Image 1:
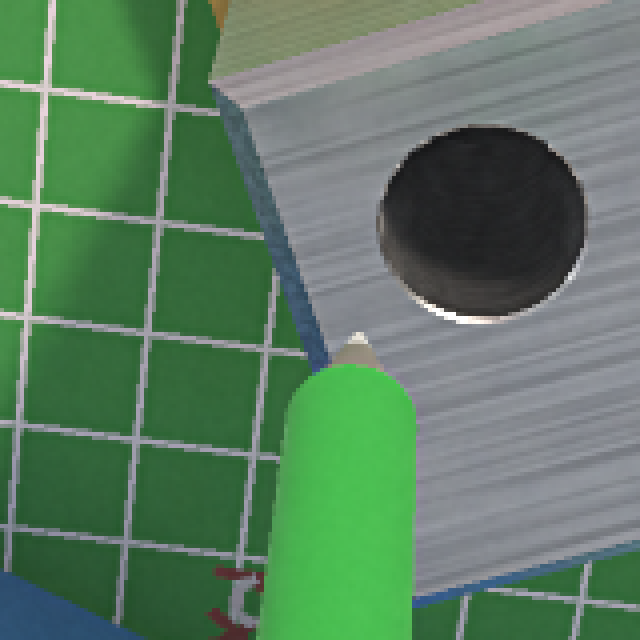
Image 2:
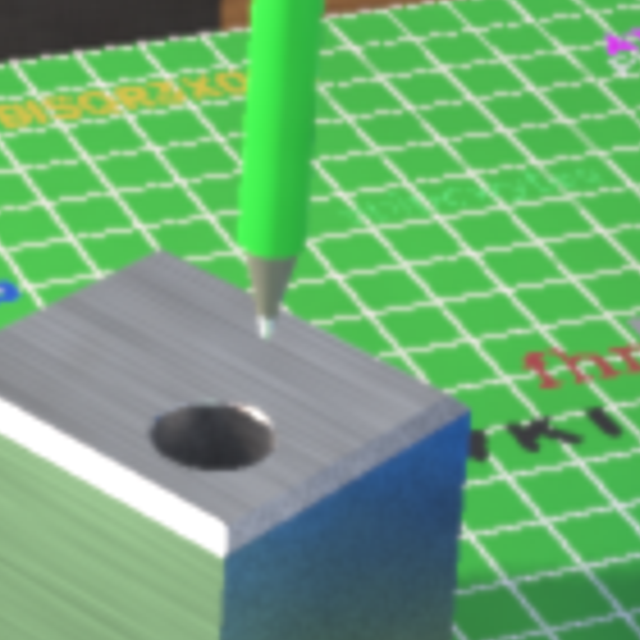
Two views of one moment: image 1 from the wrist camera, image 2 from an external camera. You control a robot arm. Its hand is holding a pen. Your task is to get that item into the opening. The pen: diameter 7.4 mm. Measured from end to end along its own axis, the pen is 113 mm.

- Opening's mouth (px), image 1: (483, 225)
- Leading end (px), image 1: (358, 338)
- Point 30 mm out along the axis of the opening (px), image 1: (490, 425)
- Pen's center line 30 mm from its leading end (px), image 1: (338, 586)
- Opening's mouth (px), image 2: (213, 435)
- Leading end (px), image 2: (266, 337)
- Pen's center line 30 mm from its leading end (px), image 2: (282, 87)
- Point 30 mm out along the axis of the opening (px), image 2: (228, 193)
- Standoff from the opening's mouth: 16 mm
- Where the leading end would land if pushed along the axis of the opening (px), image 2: (257, 468)
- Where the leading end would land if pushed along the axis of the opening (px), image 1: (366, 237)

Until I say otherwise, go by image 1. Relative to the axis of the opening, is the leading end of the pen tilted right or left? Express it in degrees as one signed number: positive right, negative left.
0

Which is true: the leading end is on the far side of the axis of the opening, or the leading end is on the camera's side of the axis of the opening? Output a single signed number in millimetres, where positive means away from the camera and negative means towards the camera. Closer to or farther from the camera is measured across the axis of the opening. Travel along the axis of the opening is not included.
1

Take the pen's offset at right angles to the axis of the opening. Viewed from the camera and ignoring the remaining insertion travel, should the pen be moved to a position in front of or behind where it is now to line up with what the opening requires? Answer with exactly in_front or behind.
in_front

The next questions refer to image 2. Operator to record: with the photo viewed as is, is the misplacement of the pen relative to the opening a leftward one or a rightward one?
Rightward

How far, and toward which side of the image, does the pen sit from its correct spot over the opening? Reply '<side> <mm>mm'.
right 5mm
